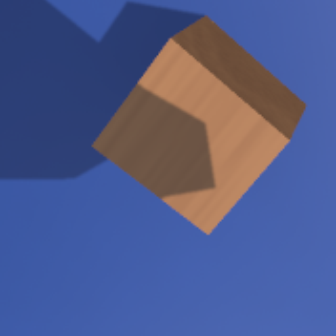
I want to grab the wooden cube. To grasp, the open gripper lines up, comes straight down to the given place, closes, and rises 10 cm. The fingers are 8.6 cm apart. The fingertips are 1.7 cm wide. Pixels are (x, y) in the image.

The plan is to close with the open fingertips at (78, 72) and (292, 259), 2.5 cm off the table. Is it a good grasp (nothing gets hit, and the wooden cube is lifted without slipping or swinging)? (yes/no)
yes
